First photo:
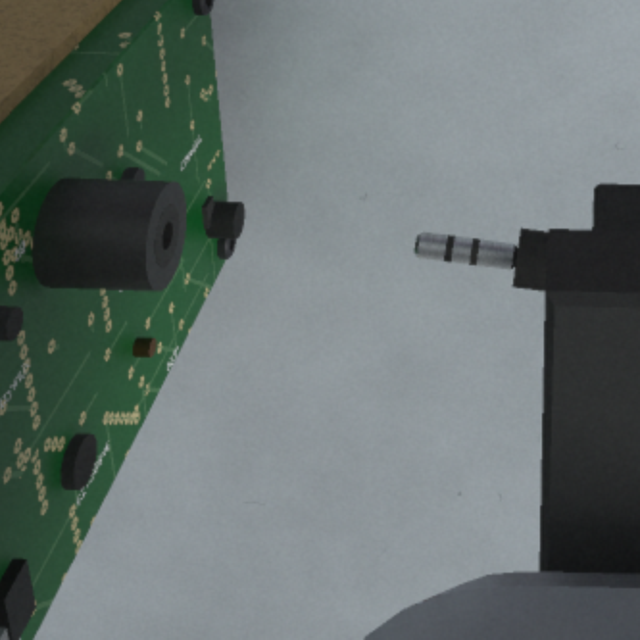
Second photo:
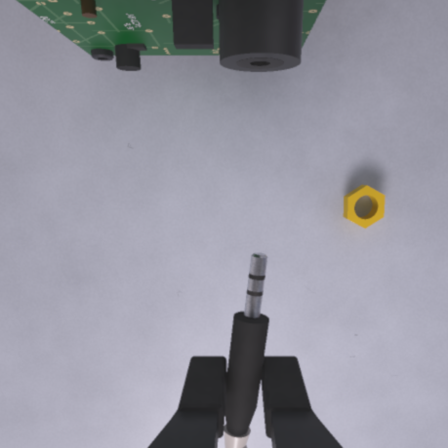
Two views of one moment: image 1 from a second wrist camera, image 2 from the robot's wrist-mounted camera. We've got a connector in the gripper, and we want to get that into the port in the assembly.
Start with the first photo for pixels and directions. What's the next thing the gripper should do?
Swing the connector's rear end 5° toward the top of the picture and 4° nearer to the camera, pivoting on its leading end. Move the connector 1 mm further from the camera. Then guide it straight in.
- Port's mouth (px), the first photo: (167, 235)
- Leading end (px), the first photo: (415, 244)
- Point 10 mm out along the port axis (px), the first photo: (239, 238)
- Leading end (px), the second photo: (259, 253)
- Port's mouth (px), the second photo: (260, 63)
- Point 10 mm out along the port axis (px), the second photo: (259, 123)
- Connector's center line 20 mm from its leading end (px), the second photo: (248, 342)
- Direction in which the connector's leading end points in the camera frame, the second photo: [0.11, -0.94, -0.33]
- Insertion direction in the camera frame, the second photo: [0.00, -0.94, -0.33]
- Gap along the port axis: 35 mm
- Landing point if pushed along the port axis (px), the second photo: (262, 62)
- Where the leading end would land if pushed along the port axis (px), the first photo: (165, 235)
